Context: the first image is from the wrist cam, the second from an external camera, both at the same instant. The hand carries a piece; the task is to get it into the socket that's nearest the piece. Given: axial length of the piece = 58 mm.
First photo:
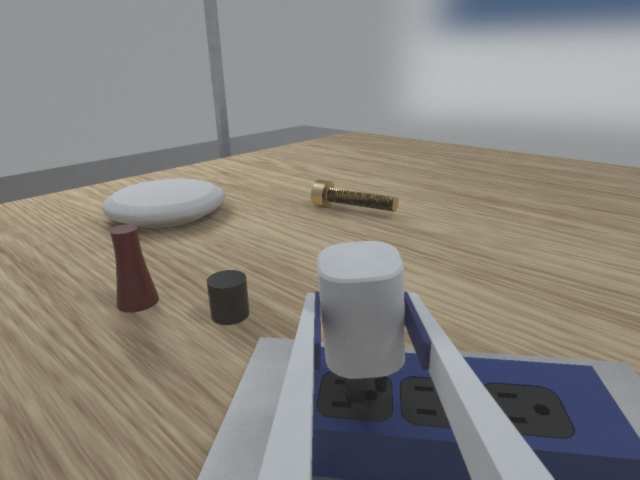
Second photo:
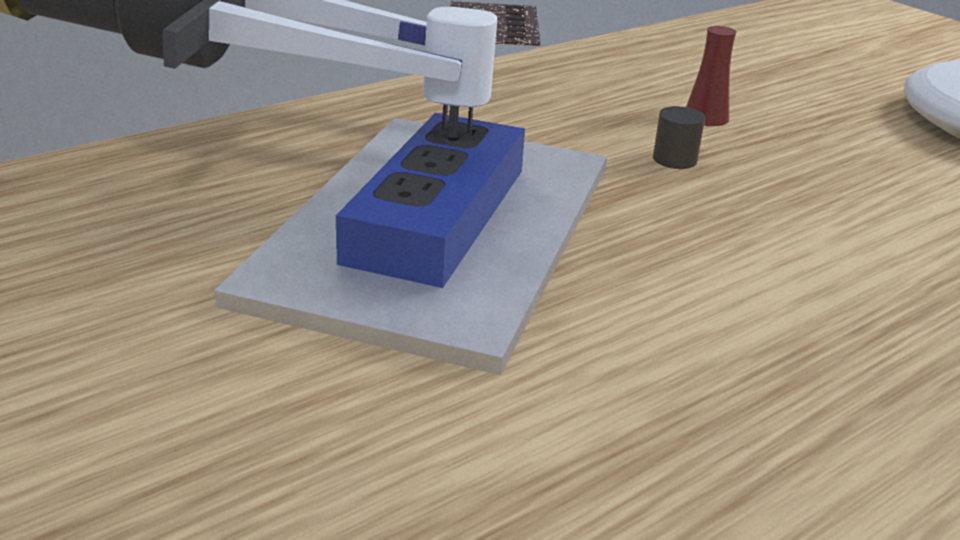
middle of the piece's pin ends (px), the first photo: [366, 390]
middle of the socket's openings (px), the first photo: [355, 394]
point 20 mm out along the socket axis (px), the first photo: [356, 353]
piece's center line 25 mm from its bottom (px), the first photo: [363, 337]
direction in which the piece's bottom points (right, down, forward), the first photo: [0.08, 0.92, 0.38]
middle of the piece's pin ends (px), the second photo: [454, 132]
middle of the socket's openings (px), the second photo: [457, 134]
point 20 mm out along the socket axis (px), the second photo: [458, 96]
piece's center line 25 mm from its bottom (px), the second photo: [457, 83]
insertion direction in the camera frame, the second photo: [-0.05, 0.85, 0.52]
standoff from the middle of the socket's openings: 2.4 mm
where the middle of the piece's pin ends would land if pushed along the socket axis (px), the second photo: [454, 137]
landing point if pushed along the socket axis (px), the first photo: [366, 394]
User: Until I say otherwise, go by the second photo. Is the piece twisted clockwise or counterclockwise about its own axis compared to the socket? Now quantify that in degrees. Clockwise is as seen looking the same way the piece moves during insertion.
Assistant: 8° counterclockwise
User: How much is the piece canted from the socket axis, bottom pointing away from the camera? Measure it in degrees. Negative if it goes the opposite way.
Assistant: -4
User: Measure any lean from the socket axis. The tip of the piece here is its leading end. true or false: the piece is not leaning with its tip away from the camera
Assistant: true
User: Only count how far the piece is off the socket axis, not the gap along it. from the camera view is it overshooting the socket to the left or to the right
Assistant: to the left
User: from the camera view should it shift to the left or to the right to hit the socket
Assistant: to the right
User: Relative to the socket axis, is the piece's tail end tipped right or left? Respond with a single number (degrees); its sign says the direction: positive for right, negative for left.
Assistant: 1
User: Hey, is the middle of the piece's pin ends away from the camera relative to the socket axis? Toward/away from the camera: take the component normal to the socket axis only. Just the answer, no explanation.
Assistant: no
